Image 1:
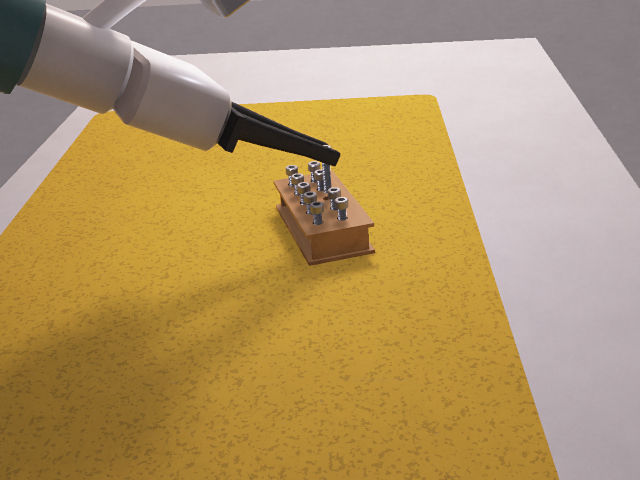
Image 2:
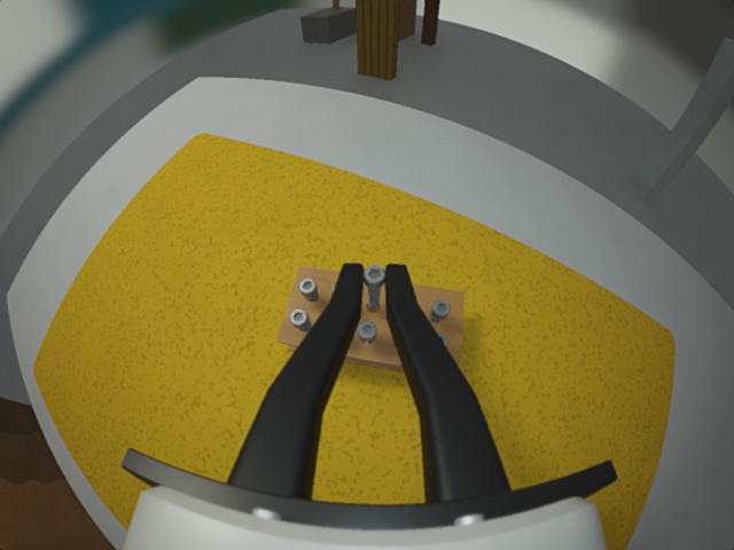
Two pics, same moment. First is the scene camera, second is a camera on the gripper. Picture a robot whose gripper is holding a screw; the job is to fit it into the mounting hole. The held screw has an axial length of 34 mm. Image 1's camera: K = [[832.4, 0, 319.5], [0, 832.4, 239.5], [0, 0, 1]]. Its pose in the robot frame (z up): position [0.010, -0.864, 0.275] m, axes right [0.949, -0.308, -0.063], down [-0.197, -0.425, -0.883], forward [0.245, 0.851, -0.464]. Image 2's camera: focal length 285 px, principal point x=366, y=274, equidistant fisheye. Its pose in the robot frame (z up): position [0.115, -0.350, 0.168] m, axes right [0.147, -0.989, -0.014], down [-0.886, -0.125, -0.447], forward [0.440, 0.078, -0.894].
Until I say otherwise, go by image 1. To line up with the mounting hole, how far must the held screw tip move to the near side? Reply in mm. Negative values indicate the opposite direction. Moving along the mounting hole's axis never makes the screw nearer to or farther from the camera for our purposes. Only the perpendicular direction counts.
-0.1
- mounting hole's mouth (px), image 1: x=328, y=198
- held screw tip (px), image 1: x=327, y=192
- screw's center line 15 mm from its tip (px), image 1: x=326, y=172
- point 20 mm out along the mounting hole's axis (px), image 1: x=326, y=172
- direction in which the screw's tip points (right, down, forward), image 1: [0.06, 0.88, 0.47]
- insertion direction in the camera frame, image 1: [0.06, 0.88, 0.46]
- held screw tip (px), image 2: x=373, y=303
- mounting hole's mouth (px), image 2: x=373, y=306
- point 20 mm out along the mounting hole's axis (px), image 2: x=373, y=292
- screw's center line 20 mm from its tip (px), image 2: x=374, y=287
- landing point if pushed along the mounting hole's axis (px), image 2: x=373, y=306
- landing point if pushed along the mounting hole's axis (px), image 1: x=328, y=198
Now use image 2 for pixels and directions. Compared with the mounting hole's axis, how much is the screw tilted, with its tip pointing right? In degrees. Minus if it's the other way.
-0.1
